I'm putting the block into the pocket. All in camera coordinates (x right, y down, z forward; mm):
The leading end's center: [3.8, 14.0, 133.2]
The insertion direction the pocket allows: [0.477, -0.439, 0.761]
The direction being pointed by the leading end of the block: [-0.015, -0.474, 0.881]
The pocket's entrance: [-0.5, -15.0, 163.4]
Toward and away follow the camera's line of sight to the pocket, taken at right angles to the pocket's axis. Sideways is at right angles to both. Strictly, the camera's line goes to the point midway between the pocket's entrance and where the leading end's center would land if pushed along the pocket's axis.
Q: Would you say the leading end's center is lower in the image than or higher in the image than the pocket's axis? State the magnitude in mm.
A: 24.3 mm lower
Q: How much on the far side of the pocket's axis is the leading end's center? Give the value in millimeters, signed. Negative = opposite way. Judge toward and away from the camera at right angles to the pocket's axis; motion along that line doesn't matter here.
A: -6.9
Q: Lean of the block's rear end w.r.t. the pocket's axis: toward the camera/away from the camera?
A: Toward
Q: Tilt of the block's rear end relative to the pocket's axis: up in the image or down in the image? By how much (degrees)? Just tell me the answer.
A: 21.2° down
